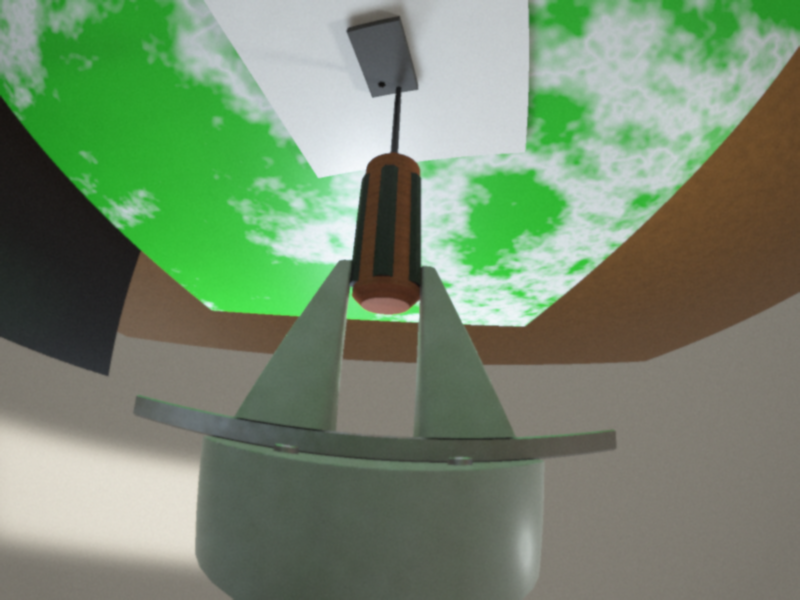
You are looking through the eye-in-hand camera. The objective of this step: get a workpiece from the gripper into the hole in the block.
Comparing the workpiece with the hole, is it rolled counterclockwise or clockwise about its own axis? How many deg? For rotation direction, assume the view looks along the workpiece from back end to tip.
Hard to tell from this view: probably between 25° clockwise and 19° counterclockwise. I'd look again from closer, or from another side.
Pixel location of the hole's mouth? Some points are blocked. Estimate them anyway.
(381, 84)
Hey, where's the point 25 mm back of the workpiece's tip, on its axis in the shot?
(396, 118)
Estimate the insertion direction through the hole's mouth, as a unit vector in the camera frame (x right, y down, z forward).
[0.03, -0.93, 0.37]
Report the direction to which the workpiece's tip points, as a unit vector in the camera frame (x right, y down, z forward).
[0.03, -0.93, 0.37]
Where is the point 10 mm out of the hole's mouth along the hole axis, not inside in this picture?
(380, 95)
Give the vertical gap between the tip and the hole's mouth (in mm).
1
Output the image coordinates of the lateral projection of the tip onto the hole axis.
(381, 85)
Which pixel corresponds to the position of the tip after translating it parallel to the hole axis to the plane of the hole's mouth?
(398, 87)
